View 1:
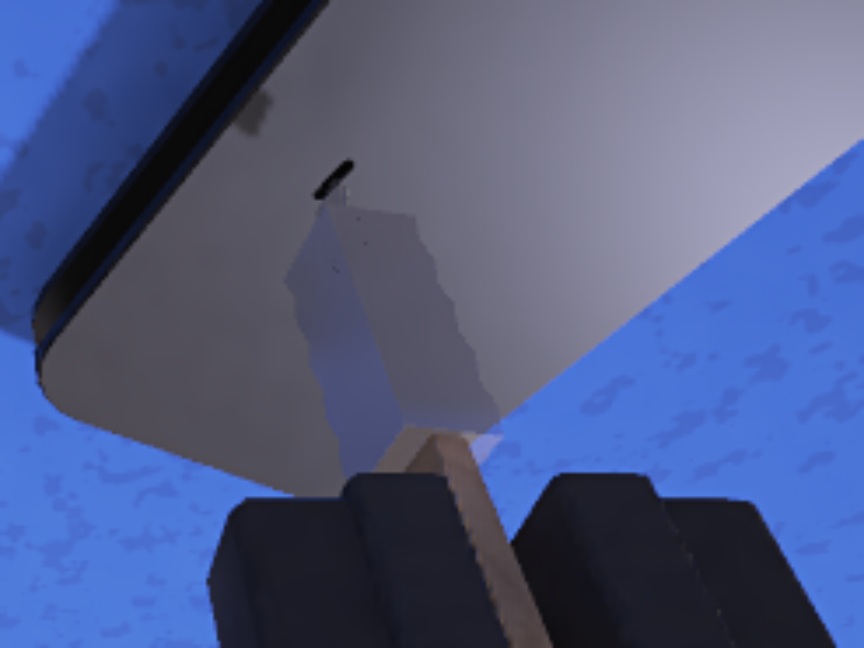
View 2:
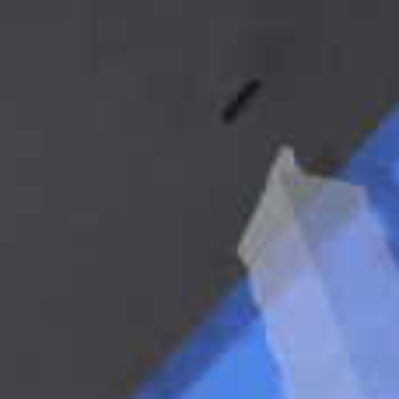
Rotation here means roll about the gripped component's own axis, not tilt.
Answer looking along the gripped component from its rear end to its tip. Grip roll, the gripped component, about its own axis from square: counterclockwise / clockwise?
Clockwise
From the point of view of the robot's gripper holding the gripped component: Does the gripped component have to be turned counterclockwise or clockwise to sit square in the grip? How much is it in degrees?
Counterclockwise, 10 degrees
